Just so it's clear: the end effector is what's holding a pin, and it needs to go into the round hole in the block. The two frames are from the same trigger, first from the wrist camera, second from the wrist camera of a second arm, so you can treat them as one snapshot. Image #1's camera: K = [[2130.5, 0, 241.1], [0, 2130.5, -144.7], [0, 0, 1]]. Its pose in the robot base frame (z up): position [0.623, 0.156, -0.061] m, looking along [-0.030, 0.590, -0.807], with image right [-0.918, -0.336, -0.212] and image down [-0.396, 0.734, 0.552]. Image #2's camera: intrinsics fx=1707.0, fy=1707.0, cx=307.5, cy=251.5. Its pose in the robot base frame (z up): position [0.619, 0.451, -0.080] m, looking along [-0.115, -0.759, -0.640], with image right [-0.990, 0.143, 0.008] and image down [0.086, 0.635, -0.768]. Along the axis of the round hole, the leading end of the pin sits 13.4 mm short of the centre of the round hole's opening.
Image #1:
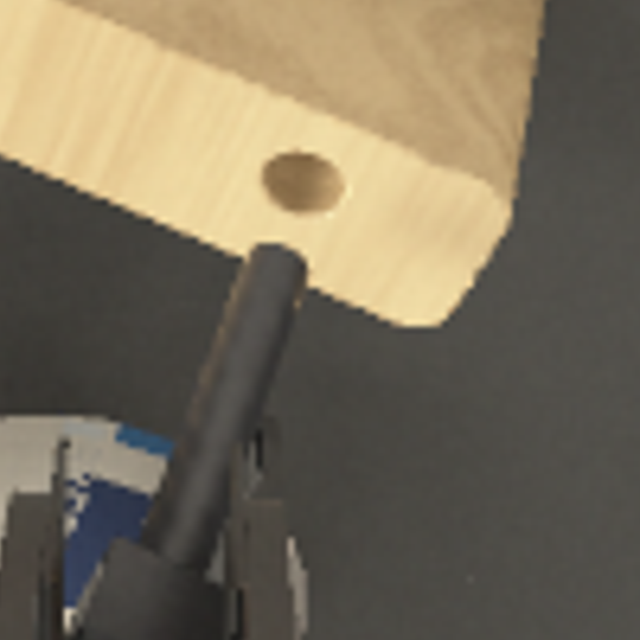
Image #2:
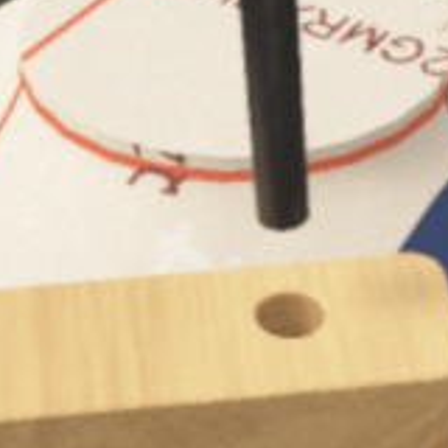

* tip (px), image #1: (277, 267)
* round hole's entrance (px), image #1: (303, 186)
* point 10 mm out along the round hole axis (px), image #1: (283, 257)
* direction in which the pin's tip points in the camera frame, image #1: [0.26, -0.54, 0.80]
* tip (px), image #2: (283, 214)
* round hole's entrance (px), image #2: (290, 313)
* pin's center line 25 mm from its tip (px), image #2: (270, 29)
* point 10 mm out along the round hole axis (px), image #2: (291, 247)
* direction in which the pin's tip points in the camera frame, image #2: [0.04, 0.76, 0.65]
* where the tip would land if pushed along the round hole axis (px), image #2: (283, 302)
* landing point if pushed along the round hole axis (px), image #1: (304, 170)
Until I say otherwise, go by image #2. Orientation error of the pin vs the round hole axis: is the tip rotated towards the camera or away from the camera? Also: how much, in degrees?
away, 1°
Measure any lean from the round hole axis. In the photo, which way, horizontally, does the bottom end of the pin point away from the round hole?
Right
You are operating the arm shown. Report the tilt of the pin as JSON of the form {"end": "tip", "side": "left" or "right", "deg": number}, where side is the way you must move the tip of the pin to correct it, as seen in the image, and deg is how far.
{"end": "tip", "side": "left", "deg": 3}
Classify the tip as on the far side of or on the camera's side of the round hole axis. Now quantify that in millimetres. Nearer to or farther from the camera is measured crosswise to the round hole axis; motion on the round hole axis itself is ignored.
far side, 1.9 mm
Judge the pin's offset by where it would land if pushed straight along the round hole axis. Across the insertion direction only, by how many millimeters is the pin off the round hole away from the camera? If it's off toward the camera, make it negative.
+1.9 mm
